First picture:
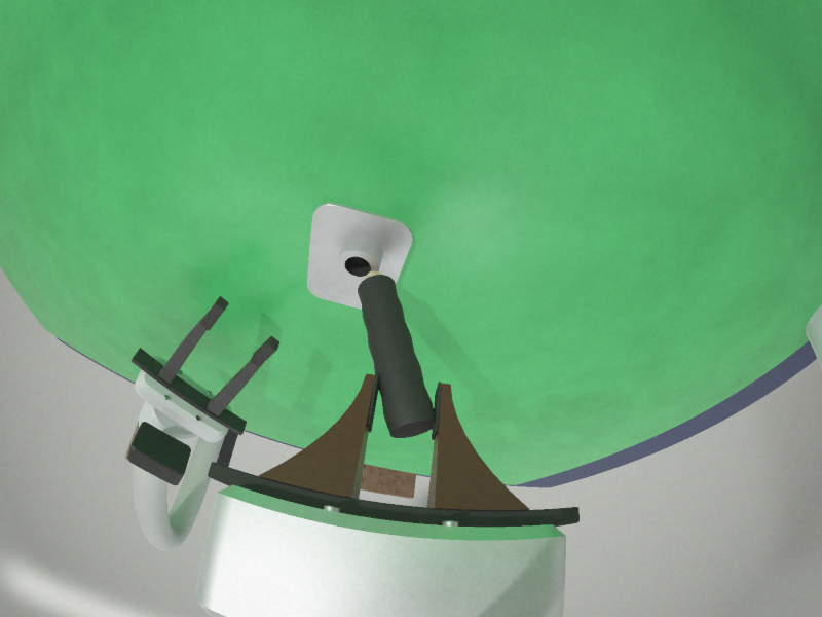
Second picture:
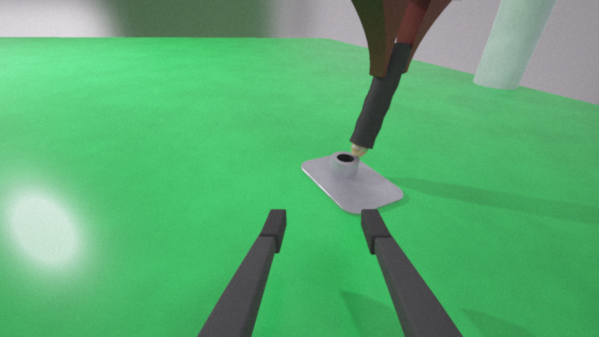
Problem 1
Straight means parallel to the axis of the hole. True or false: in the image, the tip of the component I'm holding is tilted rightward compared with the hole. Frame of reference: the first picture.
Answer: False

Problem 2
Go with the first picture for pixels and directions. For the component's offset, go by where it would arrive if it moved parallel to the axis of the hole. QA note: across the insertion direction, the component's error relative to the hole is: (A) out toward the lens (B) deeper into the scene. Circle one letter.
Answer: B

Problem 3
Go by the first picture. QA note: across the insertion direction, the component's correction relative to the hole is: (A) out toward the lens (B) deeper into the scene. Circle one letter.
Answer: A

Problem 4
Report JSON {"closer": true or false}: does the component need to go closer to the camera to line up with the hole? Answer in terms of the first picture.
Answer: {"closer": true}

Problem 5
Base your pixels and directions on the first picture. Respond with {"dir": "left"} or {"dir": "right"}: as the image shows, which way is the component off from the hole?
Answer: {"dir": "right"}

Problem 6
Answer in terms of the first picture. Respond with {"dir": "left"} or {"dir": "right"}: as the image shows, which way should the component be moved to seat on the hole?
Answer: {"dir": "left"}

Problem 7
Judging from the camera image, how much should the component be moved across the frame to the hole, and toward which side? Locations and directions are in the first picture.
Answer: 9 mm toward the left
